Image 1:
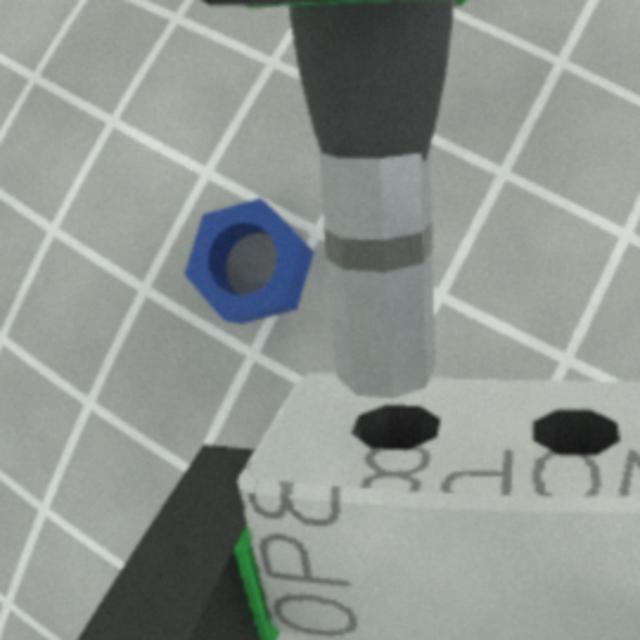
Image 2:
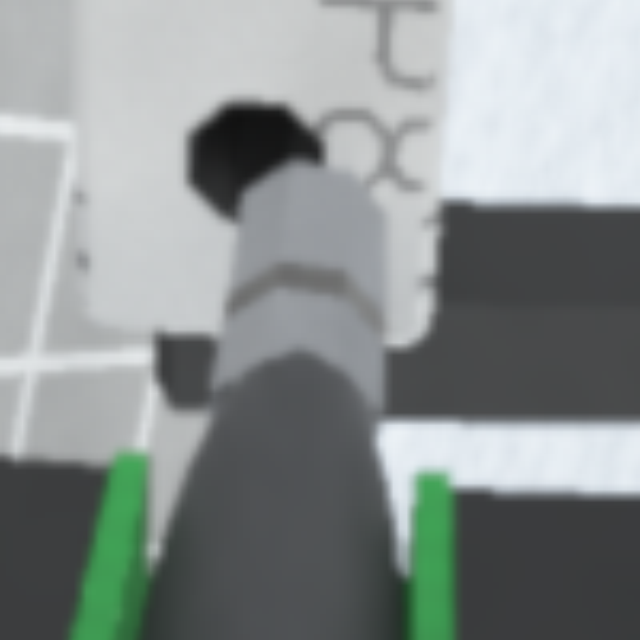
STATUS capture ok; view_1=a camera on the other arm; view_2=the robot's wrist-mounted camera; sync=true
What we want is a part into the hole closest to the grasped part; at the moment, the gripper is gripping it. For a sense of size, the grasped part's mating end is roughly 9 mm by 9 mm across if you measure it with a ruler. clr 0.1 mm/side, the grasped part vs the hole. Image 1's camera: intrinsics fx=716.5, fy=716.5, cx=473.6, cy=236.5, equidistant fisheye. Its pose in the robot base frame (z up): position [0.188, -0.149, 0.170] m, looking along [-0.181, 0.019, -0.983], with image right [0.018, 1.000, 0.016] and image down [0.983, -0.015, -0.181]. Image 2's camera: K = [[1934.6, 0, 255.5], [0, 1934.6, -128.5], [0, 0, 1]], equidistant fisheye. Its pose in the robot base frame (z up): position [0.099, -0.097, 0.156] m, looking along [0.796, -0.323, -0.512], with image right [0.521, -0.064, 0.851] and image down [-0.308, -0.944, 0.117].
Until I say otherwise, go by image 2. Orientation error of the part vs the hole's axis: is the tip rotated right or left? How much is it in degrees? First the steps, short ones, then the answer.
Tip at (311, 226)
30 mm back along its center line: (283, 526)
If it were straight, that would be at (283, 526)
The difference has a component of 0.0 px left
At about 20.6 px/mm, that's 0.0 / 20.6 = 0.0 mm
Its tail end leans asin(0.0 / 30) = 0° that way
Answer: 0°
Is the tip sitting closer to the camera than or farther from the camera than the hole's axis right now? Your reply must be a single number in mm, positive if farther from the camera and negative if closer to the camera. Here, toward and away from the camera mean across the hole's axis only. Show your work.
Image 2: tip at (311, 226), hole at (255, 163)
Image 1: tip at (386, 375), hole at (396, 426)
Let g be the gap along the axis, d the offset away from image 2's camera, and s the offset to the right in image 2
s ≈ 4.1 mm
In image 2 it looks 3.3 mm out along the axis: 0.47 g + 0.88 d - 0.03 s = 3.3
In image 1 it looks 4.9 mm out along the axis: 0.85 g + 0.14 d - 0.51 s = 4.9
Solving: g = 8.3 mm, d = -0.6 mm
Answer: -0.6
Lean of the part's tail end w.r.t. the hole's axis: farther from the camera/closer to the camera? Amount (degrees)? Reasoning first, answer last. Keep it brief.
If it were straight, the part would be seen about 30° from end-on
It's seen about 30° from end-on
Its tail end leans 30 - 30 = 0°
Answer: 0°
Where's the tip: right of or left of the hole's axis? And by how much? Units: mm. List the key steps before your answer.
Tip at (311, 226), hole at (255, 163)
Gap along the axis ≈ 8.3 mm
Pushed straight in, it lands at (317, 164)
Its miss has a component of 61.6 px right
Scale that way ≈ 15.17 px/mm
Offset = 61.6 / 15.17 = 4.1 mm
Answer: Right, 4.1 mm
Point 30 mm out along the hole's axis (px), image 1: (381, 144)
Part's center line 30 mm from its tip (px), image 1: (371, 56)
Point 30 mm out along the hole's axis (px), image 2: (214, 426)
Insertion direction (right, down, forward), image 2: [0.07, -0.33, 0.94]
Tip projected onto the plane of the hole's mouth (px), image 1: (391, 447)
